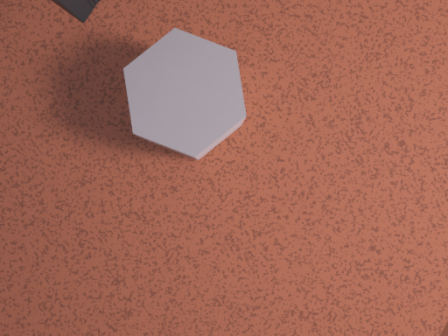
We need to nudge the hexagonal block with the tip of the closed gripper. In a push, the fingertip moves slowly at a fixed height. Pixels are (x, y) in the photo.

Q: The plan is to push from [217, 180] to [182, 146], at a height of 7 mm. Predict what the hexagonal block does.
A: It slides, and turns clockwise by about 15° (seen from above).
